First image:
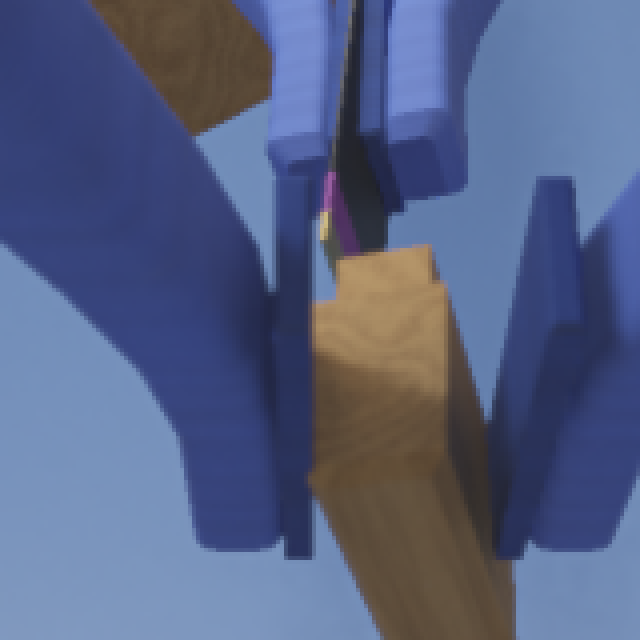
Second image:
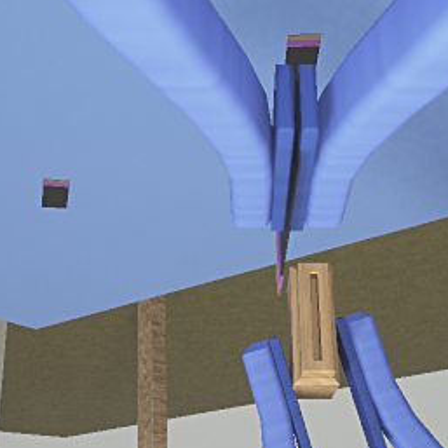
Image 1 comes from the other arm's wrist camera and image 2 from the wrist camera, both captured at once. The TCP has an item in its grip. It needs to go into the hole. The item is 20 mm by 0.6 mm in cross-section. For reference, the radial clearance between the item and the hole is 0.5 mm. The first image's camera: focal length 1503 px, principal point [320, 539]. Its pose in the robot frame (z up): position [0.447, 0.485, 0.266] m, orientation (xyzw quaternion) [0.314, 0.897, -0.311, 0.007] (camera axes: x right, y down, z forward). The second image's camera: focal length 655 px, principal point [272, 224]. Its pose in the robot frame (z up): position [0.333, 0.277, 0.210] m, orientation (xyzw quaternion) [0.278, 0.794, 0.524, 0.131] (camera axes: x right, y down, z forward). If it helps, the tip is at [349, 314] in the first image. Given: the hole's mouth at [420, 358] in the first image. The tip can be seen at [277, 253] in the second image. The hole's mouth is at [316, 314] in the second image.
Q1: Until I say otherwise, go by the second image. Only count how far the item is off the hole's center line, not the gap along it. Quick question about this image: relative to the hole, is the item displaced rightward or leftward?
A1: It's displaced leftward.
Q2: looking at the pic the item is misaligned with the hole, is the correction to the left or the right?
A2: to the right
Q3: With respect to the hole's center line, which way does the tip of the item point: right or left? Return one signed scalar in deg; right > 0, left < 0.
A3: -1
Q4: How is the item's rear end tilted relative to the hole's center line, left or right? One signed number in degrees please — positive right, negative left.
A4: +1
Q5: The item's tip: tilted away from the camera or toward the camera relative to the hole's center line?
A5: toward
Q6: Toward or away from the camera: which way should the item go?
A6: Toward the camera
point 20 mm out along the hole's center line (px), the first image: [422, 201]
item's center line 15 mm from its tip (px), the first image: [359, 215]
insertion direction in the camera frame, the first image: [-0.04, 0.82, -0.57]
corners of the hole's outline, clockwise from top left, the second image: [310, 273], [317, 273], [322, 359], [314, 359]
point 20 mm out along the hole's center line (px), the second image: [324, 284]
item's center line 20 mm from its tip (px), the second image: [283, 206]
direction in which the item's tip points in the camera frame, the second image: [-0.05, 0.48, 0.87]
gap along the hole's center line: 15.6 mm
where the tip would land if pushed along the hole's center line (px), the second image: [275, 279]
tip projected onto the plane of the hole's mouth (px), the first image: [343, 436]
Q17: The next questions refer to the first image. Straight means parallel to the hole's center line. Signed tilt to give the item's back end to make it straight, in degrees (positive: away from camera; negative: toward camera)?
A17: -2°
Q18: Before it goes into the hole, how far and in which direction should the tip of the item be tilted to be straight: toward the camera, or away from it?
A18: 2° away from the camera
